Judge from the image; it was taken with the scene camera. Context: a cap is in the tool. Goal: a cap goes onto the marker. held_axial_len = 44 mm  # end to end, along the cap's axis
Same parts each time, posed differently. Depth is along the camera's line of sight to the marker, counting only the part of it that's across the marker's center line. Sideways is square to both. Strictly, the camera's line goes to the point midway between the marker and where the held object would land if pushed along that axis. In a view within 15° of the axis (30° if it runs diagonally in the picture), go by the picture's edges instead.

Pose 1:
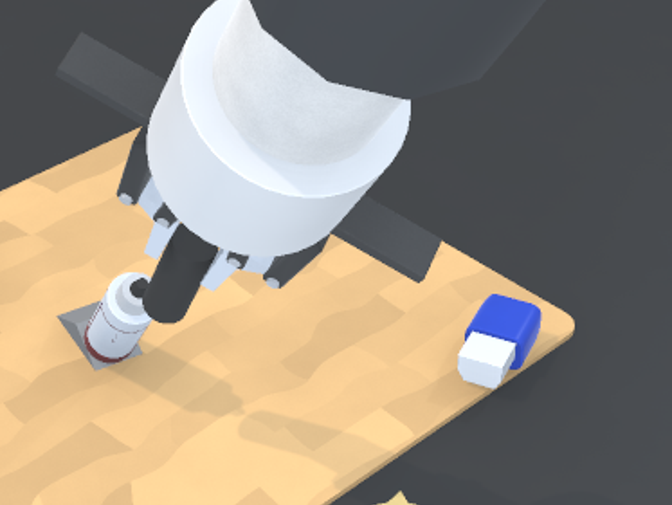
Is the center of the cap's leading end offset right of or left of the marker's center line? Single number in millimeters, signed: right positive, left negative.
8.4

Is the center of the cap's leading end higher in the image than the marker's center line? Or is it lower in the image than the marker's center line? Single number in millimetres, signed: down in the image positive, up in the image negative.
8.5
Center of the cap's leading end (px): (164, 304)
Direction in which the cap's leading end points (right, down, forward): [-0.31, 0.56, 0.77]
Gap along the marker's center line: 2.2 mm

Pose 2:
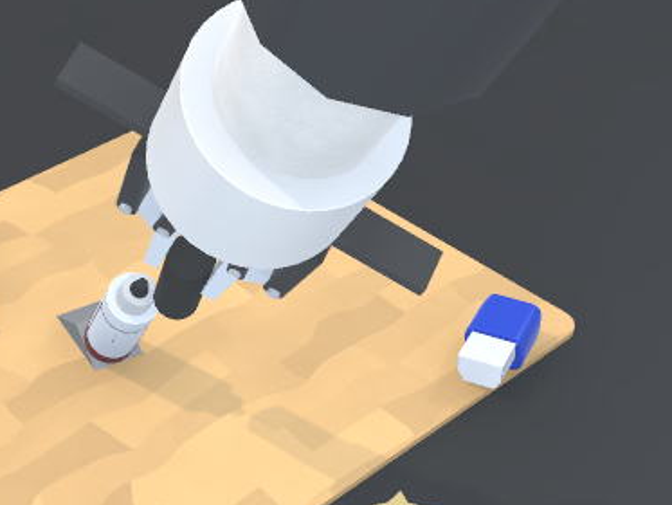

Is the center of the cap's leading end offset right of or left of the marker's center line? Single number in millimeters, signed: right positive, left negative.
12.9

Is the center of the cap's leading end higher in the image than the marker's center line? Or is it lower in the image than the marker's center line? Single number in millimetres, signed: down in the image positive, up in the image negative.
5.6
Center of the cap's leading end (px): (176, 298)
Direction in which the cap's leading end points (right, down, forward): [-0.18, 0.39, 0.90]
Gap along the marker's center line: 2.3 mm

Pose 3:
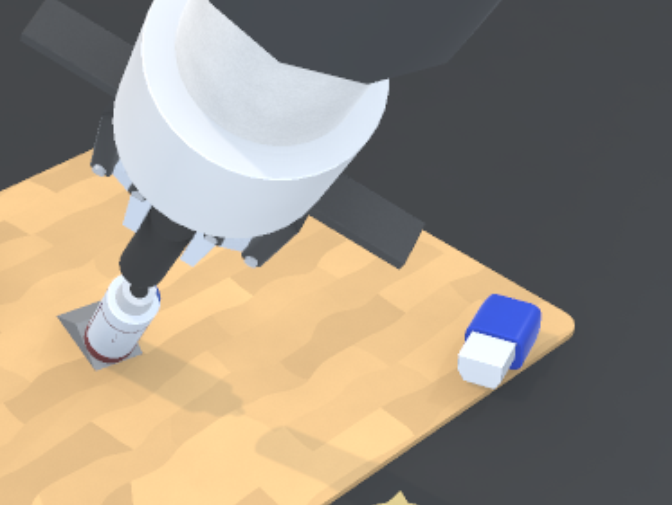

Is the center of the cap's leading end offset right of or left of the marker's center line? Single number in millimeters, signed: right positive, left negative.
-3.5

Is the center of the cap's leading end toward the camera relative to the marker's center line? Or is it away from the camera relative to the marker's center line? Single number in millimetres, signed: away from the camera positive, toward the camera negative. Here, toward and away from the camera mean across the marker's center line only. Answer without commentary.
-3.8
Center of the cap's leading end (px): (142, 266)
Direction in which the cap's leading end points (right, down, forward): [-0.33, 0.40, 0.85]
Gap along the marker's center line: 23.8 mm

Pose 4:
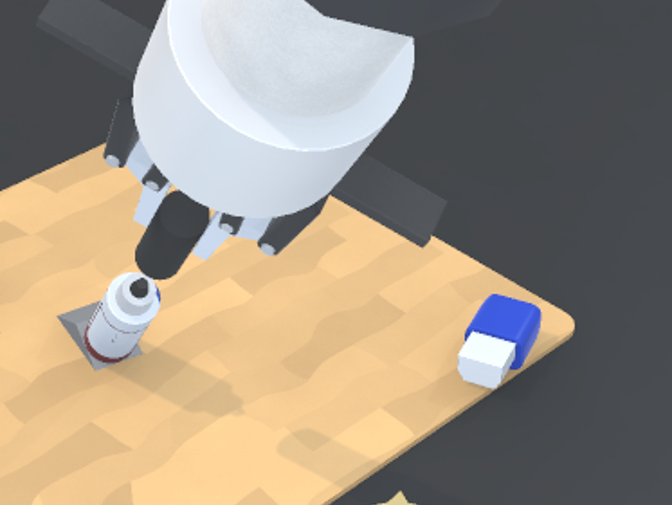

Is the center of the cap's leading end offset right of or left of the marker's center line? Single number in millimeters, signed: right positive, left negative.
0.0

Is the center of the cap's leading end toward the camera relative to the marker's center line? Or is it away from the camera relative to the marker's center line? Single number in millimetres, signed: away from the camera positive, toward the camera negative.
0.0
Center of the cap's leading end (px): (158, 257)
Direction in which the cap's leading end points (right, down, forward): [-0.27, 0.36, 0.89]
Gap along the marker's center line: 29.8 mm

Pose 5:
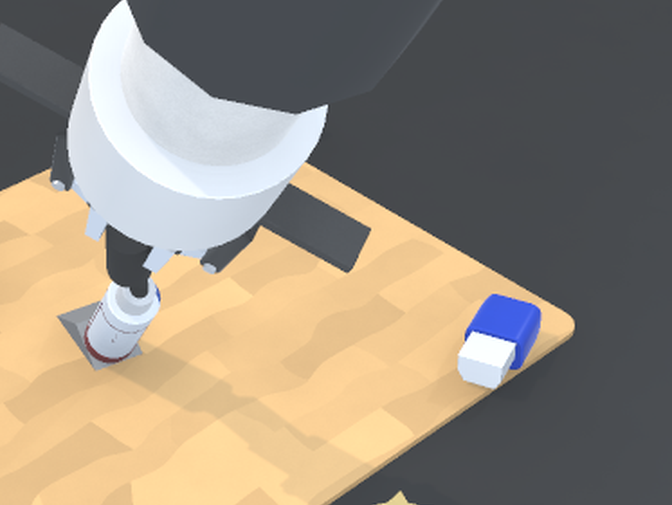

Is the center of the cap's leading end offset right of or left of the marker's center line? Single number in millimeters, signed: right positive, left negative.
-7.8

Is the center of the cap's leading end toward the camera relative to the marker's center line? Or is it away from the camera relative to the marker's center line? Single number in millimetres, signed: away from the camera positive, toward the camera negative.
2.8
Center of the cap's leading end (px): (129, 266)
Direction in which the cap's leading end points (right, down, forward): [-0.10, 0.31, 0.94]
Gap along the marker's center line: 1.8 mm

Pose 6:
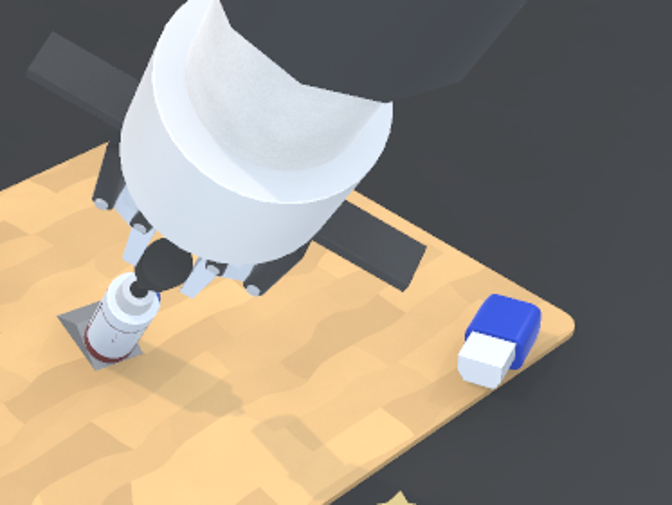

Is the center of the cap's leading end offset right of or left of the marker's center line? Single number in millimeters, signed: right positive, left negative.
1.9

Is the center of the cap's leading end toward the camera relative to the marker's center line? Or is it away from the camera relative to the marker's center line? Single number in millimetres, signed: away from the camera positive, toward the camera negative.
2.4
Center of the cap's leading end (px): (157, 268)
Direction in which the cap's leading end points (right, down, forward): [-0.15, 0.08, 0.99]
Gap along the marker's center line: 14.7 mm

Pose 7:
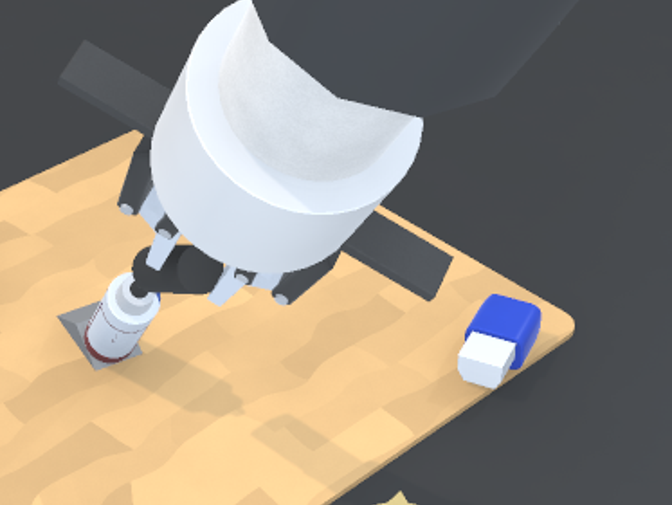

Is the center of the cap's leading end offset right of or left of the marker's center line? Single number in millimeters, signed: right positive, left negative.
0.7

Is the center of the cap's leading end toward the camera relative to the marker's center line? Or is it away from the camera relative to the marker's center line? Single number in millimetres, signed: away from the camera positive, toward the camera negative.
1.7
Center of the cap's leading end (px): (153, 269)
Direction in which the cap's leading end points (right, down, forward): [-0.44, 0.03, 0.90]
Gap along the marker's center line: 14.0 mm

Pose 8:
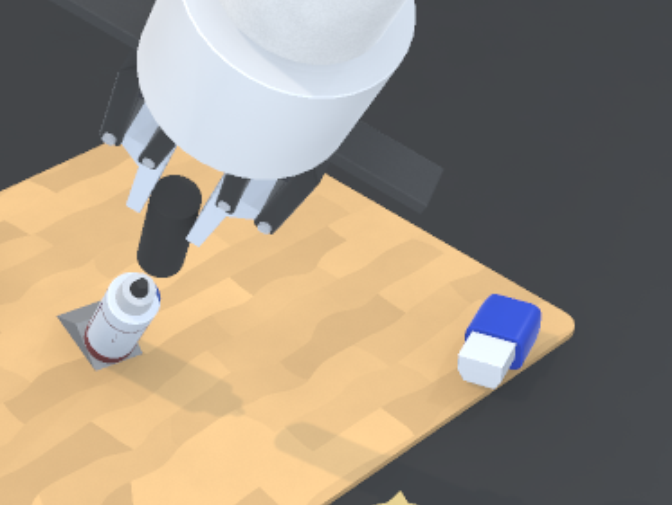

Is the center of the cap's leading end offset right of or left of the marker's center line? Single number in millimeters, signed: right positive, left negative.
0.6

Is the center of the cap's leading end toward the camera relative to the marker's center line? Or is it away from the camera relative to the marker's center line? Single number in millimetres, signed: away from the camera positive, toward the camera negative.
1.8
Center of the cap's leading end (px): (160, 256)
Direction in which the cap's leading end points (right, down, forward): [-0.19, 0.49, 0.85]
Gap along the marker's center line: 26.9 mm
